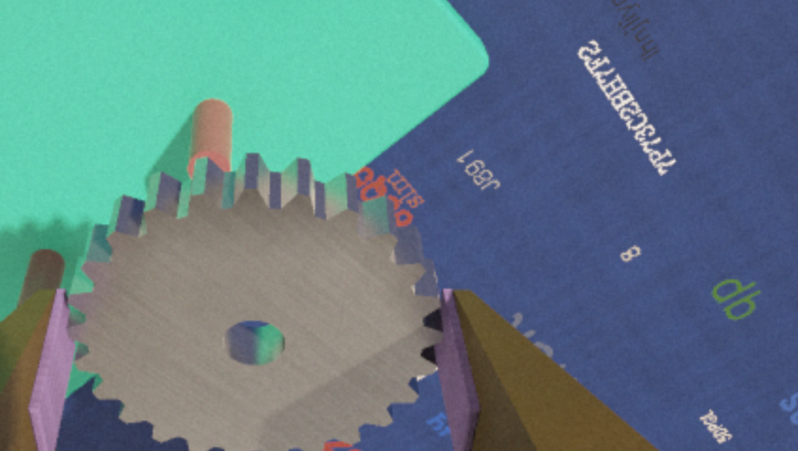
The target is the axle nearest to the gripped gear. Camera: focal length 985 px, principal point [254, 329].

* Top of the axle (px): [209, 169]
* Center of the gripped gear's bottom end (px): [255, 305]
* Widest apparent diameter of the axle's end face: 43 px
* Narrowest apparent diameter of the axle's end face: 37 px
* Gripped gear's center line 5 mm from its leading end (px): [254, 329]
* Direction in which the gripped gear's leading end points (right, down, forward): [0.03, -0.69, 0.72]
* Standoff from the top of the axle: 54.6 mm
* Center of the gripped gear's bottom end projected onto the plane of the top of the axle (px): [255, 113]
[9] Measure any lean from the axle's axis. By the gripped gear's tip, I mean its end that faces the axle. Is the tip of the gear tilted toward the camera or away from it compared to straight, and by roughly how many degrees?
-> Toward the camera, 2°
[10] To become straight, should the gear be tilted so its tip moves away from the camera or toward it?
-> It should be tilted so its tip moves away from the camera.
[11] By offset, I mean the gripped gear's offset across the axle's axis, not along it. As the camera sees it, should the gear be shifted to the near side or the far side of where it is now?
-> the far side
